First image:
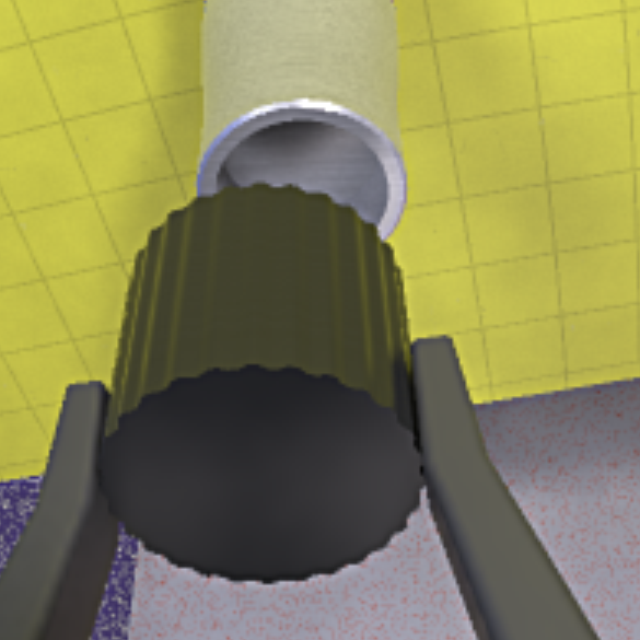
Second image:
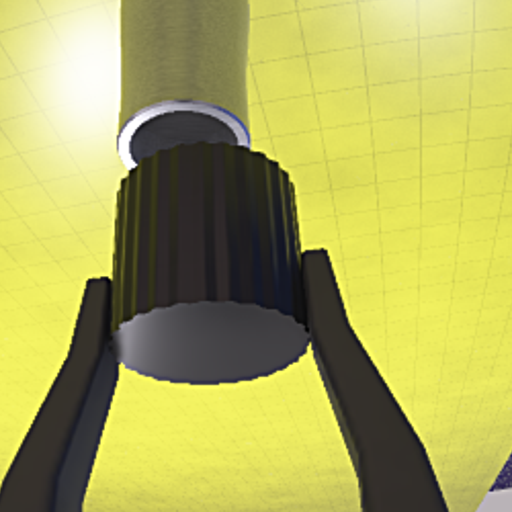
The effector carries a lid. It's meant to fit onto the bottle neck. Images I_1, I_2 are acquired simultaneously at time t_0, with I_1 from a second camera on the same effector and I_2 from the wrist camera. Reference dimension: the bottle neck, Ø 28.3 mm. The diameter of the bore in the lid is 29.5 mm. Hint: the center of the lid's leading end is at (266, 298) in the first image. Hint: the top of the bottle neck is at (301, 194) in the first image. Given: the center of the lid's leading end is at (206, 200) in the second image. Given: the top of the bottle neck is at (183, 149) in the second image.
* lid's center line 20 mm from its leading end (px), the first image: (263, 411)
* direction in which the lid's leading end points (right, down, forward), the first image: [0.00, -0.71, 0.70]
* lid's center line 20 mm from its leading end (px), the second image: (208, 291)
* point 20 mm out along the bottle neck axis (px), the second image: (183, 226)
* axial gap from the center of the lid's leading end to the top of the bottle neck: 16.8 mm
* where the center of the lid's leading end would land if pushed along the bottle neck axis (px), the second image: (204, 135)
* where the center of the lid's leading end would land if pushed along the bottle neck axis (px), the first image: (268, 219)

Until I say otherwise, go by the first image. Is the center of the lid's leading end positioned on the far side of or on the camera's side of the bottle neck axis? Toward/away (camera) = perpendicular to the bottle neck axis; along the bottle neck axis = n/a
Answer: far side

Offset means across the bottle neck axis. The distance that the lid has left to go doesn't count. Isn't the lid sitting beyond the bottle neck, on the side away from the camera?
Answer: Yes

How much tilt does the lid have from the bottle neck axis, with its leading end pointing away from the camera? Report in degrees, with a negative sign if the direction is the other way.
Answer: 1

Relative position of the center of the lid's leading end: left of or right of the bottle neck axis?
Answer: left

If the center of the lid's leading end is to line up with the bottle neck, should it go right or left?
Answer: right

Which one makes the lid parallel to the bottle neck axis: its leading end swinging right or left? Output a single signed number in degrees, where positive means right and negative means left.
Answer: 0

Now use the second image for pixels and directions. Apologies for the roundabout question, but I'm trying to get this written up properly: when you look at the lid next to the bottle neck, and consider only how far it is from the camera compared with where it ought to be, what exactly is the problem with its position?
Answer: It's too close to the camera

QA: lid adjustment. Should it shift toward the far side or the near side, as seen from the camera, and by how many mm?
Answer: Far side, 4.2 mm

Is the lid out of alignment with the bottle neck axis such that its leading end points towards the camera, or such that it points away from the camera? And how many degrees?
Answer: 1° towards

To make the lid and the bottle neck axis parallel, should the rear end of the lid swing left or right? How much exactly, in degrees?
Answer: 0°
